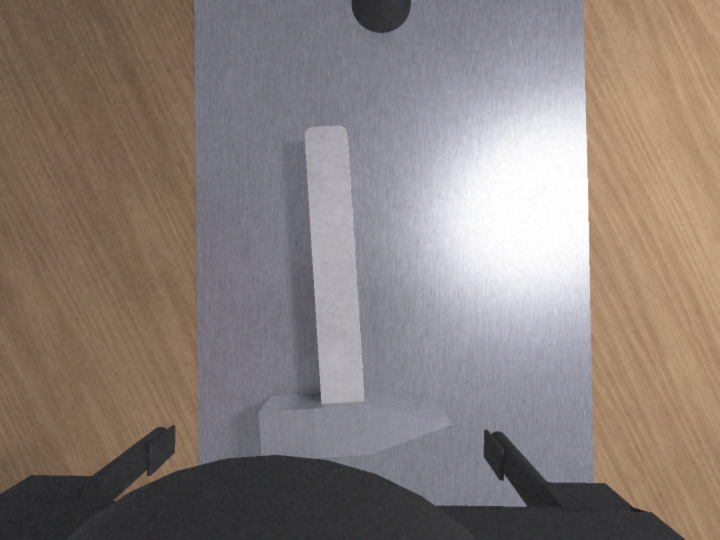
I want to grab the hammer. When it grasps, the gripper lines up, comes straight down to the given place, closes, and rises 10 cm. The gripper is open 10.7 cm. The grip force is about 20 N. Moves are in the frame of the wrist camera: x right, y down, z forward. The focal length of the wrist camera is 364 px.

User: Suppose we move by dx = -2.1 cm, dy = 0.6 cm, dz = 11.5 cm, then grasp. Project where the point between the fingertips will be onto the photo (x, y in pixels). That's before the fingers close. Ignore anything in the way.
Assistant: (312, 368)

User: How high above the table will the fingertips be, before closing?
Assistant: 0.9 cm

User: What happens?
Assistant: It swings in the fingers, since they grip too far from its center of mass.

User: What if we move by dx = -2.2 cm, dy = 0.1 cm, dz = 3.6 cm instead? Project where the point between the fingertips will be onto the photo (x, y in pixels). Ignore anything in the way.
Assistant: (287, 404)

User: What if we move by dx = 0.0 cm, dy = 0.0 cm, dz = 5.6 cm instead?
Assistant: (338, 388)

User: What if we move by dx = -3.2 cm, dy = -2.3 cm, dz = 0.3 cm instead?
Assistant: (240, 372)

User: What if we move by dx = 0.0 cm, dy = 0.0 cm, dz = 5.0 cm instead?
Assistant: (338, 392)
